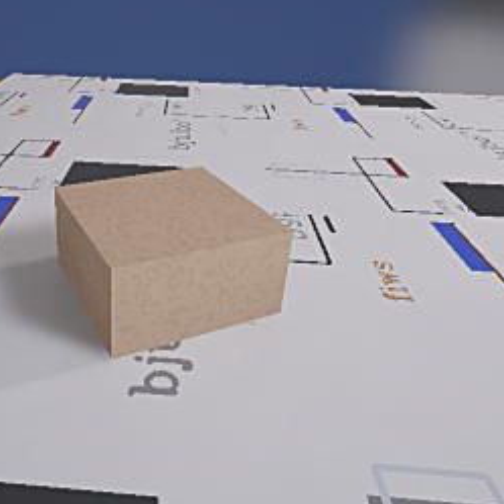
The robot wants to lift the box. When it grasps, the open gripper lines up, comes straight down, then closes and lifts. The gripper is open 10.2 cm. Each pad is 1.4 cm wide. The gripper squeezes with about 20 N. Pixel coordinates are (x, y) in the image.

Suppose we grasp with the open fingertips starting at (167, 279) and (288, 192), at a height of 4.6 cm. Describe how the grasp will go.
The fingers miss it, and close on air.
